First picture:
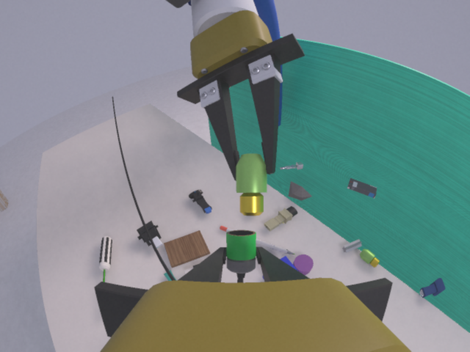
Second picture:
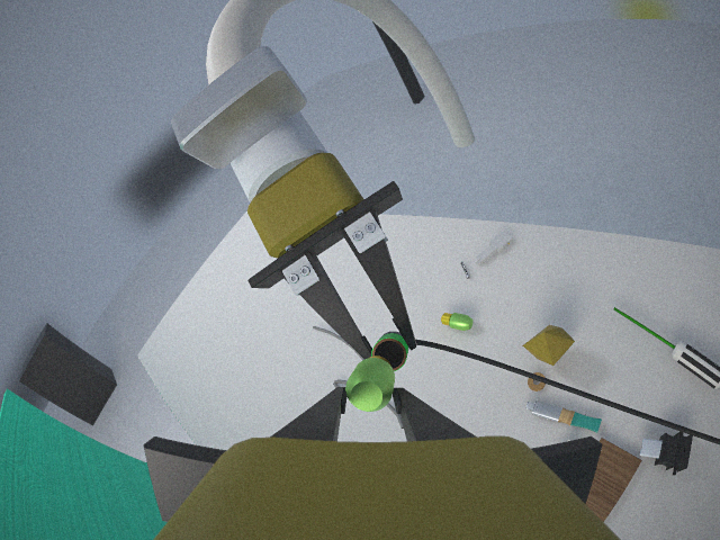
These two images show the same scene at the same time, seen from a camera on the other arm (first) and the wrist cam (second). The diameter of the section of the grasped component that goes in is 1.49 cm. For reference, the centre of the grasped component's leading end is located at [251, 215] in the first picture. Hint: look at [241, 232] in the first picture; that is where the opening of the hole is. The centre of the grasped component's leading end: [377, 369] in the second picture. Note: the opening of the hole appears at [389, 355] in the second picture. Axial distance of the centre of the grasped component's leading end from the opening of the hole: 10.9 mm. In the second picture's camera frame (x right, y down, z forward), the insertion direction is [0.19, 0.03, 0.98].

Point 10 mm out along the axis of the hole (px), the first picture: [241, 217]
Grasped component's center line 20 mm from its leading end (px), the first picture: [251, 183]
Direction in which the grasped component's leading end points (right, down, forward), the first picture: [0.01, 1.00, -0.08]
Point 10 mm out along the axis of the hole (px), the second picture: [387, 359]
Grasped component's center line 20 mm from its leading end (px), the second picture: [372, 382]
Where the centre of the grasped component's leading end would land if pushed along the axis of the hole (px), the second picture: [380, 364]
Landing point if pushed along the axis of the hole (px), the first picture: [251, 232]

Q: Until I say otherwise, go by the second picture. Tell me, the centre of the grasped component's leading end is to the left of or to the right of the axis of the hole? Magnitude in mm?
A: 4.7 mm left

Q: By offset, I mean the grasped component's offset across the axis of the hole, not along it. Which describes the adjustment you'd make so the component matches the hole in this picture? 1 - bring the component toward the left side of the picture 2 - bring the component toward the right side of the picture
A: 2

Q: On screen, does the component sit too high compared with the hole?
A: No

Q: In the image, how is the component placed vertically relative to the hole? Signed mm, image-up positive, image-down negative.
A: -5.0 mm

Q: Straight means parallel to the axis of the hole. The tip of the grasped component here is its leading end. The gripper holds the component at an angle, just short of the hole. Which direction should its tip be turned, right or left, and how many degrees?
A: Right, 1.5 degrees

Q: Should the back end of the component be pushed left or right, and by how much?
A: Left, 1.5°

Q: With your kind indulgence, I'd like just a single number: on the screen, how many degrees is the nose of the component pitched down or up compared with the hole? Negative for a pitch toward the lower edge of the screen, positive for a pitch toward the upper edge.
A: +1.7°

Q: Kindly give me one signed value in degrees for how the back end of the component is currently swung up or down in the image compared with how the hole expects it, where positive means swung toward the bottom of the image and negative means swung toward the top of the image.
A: +1.7°
